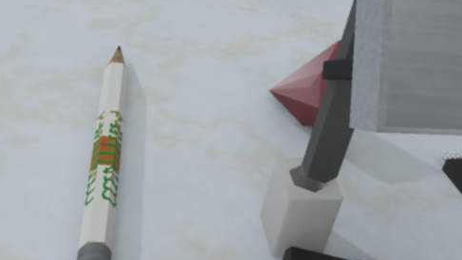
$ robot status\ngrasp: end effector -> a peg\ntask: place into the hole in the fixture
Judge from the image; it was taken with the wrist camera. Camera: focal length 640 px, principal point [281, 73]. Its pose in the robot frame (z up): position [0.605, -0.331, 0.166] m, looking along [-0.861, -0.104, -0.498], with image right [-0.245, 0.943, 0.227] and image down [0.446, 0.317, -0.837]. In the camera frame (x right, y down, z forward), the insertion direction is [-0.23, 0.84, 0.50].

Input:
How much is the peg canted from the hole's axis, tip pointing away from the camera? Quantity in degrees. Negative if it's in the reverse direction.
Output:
0

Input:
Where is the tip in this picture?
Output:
[319, 170]

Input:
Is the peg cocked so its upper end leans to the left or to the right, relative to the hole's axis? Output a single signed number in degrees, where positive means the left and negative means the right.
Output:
0

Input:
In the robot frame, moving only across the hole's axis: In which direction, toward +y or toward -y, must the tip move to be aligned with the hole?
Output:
-y

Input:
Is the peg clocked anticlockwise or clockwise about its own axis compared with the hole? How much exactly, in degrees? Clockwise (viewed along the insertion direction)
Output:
0 degrees

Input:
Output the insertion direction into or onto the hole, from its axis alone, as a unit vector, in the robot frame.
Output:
[0.00, 0.00, -1.00]

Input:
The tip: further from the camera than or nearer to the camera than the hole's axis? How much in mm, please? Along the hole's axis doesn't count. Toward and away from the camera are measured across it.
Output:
4.8 mm nearer

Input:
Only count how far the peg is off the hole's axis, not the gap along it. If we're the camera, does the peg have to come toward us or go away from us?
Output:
away from us

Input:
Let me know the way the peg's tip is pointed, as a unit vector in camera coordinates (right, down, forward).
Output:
[-0.23, 0.84, 0.50]

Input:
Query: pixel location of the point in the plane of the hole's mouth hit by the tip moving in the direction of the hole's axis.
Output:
[313, 188]

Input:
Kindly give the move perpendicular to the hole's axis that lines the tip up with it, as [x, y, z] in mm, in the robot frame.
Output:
[-4.8, -2.5, 0.0]

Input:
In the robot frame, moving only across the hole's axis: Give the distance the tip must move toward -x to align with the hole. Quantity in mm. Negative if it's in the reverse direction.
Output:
4.8

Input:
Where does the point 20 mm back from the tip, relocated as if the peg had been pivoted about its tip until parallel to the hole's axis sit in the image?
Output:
[336, 121]

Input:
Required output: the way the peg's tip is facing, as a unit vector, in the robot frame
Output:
[0.00, 0.00, -1.00]

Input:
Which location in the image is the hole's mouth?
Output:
[309, 177]
